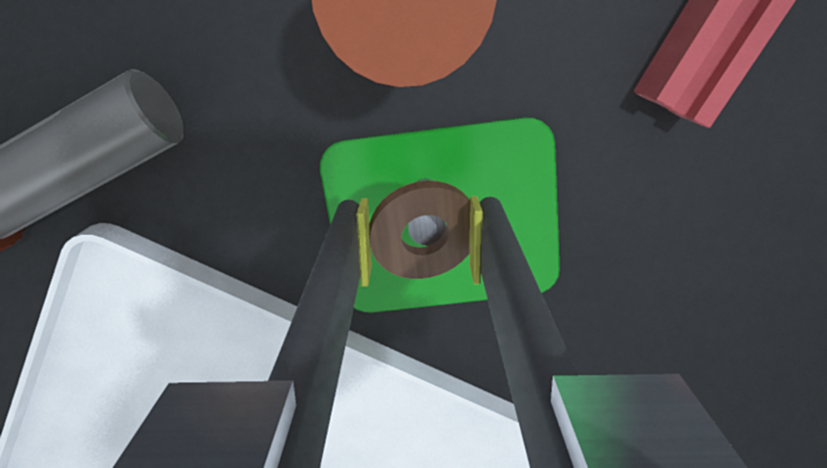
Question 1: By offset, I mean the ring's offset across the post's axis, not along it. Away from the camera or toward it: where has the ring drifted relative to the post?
Toward it
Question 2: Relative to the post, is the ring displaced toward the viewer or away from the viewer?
Toward the viewer
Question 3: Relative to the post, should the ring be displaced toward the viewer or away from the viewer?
Away from the viewer
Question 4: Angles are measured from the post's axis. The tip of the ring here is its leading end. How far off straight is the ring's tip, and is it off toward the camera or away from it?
14.9°, toward the camera
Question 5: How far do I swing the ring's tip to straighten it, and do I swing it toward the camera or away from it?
14.9°, away from the camera
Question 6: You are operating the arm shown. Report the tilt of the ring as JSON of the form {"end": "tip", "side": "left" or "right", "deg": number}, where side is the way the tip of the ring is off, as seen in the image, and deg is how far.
{"end": "tip", "side": "left", "deg": 10.0}
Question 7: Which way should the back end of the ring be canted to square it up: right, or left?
It should be canted left.
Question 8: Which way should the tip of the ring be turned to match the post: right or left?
Right
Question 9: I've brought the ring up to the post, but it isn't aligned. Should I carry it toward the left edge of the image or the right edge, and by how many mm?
The right edge, 1.4 mm
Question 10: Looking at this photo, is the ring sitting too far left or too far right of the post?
It's sitting too far left.
